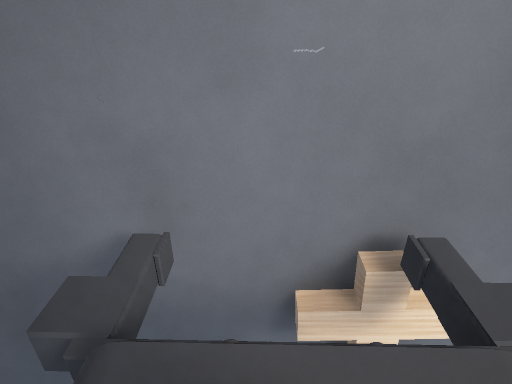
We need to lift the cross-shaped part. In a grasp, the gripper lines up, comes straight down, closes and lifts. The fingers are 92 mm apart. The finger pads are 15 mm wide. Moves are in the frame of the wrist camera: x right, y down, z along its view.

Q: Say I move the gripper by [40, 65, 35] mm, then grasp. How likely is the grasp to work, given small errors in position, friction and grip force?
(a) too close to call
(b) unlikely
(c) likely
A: c

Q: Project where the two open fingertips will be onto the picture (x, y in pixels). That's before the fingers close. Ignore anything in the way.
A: [269, 362] and [451, 366]
